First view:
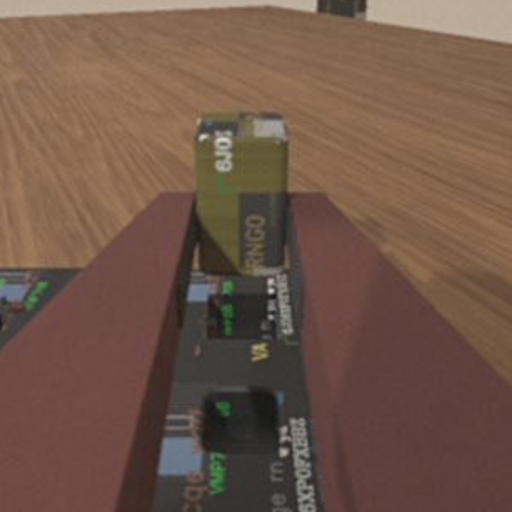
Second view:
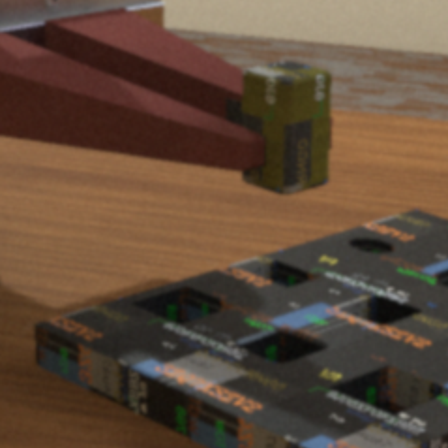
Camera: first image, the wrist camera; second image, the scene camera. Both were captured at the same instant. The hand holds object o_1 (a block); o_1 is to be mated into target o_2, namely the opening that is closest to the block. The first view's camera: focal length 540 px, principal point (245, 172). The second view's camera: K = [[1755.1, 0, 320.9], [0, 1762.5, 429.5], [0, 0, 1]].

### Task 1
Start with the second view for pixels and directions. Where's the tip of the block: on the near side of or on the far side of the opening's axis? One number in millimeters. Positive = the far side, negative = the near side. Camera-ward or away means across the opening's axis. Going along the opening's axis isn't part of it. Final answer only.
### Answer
-0.5
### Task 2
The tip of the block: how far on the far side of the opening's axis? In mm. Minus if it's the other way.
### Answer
-0.5
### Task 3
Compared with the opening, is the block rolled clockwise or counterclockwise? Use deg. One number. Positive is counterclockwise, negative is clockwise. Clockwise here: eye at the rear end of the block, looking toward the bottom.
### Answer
0
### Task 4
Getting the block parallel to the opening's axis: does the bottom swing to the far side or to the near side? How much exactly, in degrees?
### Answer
0 deg
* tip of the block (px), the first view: (241, 255)
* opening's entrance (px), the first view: (241, 417)
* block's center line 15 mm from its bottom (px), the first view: (241, 192)
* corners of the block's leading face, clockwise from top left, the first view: (206, 237), (276, 237), (281, 276), (201, 276)
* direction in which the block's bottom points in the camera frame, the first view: [0.00, 0.93, 0.37]
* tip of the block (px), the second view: (285, 183)
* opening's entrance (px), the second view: (281, 344)
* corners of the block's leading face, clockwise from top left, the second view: (241, 182), (285, 170), (328, 184), (284, 196)
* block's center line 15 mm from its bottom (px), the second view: (286, 127)
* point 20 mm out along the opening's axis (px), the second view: (282, 276)
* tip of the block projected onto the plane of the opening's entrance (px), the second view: (282, 345)
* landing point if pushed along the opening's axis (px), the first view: (242, 416)
